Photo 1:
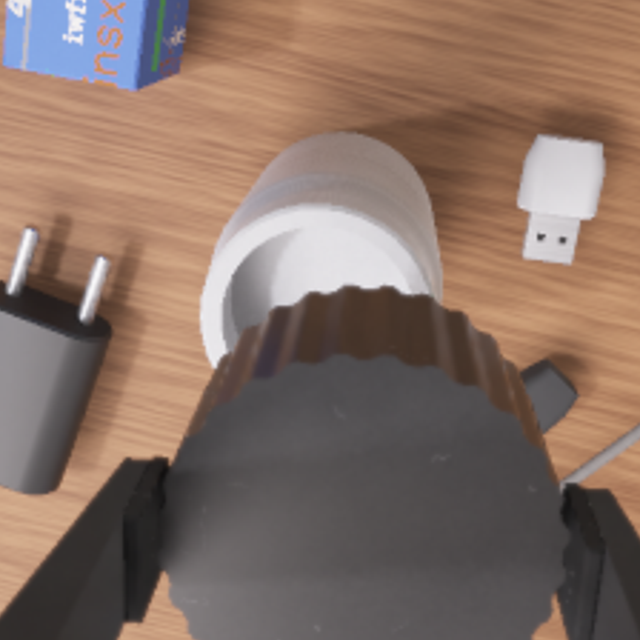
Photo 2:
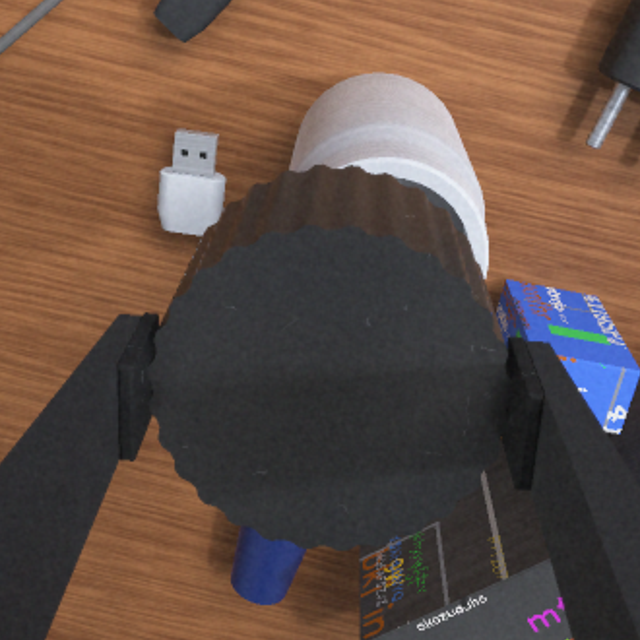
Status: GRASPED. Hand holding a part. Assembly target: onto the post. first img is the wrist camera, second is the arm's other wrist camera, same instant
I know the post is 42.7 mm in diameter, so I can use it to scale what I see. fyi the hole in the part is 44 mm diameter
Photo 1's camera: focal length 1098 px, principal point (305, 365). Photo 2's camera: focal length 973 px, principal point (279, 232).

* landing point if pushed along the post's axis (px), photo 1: (370, 358)
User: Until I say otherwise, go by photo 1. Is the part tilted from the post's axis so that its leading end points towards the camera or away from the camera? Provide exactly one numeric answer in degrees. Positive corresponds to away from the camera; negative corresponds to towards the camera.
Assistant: 0
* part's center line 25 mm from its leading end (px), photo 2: (328, 380)
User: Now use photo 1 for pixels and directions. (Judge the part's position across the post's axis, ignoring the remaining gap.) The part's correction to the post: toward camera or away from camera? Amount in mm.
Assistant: Toward camera, 5.2 mm.
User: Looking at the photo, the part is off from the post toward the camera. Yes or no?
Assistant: No
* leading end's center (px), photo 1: (364, 448)
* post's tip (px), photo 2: (384, 258)
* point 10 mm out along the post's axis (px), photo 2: (385, 276)
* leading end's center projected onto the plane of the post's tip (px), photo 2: (338, 228)
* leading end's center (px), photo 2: (333, 309)
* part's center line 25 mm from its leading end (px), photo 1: (360, 529)
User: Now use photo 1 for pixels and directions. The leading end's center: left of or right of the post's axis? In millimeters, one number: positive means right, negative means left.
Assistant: 10.3
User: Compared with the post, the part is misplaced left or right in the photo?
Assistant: Right
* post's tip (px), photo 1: (317, 322)
